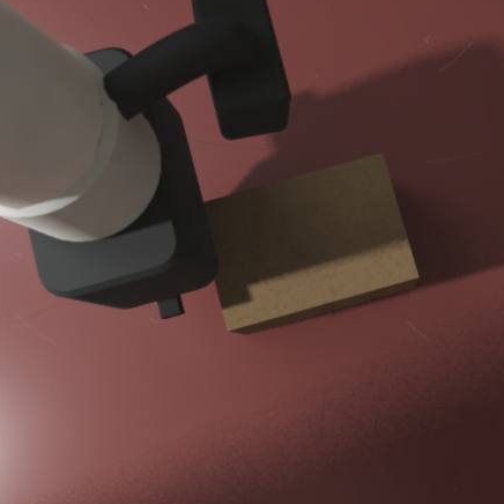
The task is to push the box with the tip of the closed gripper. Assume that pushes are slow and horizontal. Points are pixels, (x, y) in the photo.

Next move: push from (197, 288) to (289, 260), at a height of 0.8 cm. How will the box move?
It slides along with almost no turn.
